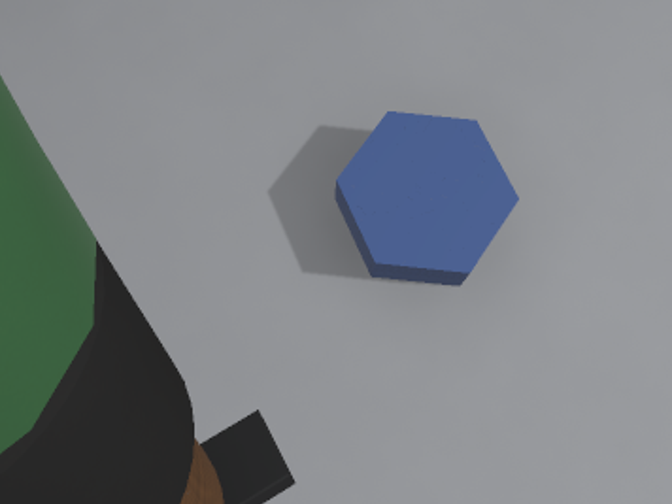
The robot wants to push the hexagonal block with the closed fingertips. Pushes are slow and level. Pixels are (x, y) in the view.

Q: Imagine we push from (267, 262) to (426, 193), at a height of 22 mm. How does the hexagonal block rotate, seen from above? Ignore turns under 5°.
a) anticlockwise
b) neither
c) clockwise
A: b
